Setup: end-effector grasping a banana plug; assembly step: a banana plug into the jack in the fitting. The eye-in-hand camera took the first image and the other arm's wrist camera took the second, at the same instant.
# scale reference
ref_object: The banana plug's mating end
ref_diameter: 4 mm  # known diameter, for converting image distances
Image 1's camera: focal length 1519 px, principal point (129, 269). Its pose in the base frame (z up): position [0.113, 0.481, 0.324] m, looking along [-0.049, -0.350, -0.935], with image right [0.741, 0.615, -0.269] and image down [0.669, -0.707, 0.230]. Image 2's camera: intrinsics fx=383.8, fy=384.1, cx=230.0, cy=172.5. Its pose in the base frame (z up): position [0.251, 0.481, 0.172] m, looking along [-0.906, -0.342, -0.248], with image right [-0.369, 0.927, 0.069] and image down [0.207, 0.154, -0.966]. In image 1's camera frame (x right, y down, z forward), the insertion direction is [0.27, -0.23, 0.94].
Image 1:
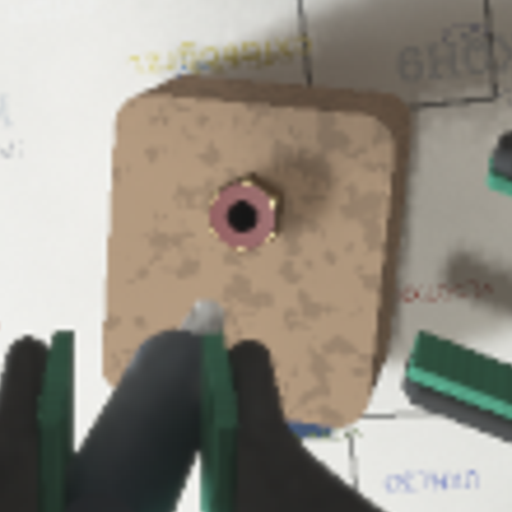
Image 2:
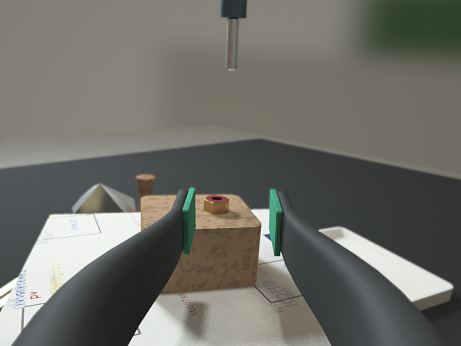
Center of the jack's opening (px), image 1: (242, 216)
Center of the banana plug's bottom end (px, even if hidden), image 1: (208, 315)
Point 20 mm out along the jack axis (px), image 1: (210, 248)
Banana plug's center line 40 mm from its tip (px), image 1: (131, 469)
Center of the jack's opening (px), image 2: (216, 198)
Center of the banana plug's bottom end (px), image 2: (231, 70)
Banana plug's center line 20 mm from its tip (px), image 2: (233, 11)
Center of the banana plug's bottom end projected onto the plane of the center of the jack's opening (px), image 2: (222, 204)
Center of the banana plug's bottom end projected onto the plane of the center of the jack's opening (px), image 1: (292, 217)
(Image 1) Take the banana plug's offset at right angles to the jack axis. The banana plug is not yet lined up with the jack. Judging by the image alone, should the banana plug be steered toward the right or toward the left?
Toward the left
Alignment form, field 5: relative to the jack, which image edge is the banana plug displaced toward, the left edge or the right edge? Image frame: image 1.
Right edge
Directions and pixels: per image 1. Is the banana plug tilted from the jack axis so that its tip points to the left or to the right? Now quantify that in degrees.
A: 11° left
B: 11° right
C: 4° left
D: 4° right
C
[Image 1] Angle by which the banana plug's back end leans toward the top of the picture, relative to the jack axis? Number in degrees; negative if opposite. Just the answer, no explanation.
-3
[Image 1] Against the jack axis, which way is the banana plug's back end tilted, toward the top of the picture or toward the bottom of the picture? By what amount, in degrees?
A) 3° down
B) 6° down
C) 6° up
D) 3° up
A
